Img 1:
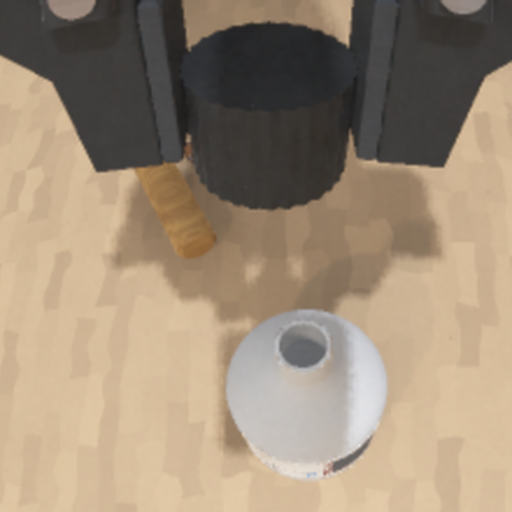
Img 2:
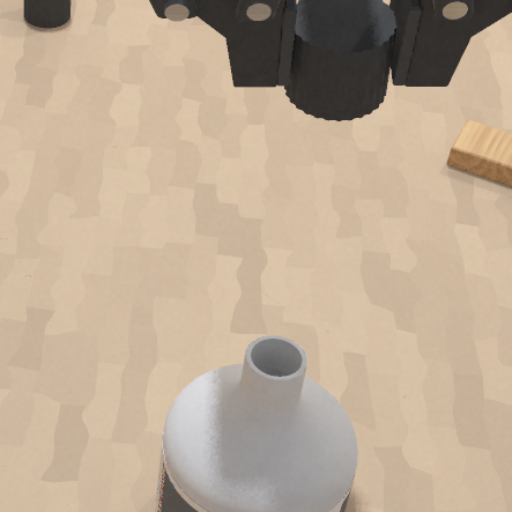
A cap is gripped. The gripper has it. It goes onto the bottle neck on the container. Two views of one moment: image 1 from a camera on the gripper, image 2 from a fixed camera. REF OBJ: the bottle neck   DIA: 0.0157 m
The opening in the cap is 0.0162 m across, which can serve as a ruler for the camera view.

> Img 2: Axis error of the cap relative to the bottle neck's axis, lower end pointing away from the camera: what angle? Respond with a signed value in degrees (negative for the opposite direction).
6
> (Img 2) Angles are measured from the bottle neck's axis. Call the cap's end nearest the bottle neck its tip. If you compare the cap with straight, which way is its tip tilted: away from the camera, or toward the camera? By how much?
Away from the camera, 6 degrees
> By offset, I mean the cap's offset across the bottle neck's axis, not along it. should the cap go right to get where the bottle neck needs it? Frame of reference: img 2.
no
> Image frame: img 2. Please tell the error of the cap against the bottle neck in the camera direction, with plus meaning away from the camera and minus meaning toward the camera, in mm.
+3 mm
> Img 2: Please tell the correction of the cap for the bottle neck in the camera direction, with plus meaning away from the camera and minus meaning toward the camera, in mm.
-3 mm
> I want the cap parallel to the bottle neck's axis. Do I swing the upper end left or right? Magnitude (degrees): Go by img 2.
3° right
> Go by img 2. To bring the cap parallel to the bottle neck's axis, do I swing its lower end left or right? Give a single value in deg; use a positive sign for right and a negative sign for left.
-3
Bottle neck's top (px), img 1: (303, 345)
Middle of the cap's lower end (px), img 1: (269, 158)
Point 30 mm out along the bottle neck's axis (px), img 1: (298, 294)
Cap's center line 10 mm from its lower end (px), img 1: (269, 106)
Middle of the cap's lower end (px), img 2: (334, 87)
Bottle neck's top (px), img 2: (276, 357)
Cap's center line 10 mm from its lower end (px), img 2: (339, 49)
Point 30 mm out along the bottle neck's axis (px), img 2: (293, 269)
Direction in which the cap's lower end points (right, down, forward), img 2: [0.04, 0.68, 0.73]
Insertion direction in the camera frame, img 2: [-0.04, 0.75, 0.67]
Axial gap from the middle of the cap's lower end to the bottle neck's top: 80 mm
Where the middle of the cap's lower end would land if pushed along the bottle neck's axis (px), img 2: (283, 350)
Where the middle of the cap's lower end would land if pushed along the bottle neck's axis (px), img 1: (296, 354)
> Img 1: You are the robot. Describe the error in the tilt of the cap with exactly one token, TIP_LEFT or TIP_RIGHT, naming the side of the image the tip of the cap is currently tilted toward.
TIP_LEFT
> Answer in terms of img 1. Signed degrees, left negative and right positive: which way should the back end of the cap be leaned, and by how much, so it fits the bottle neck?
-5°
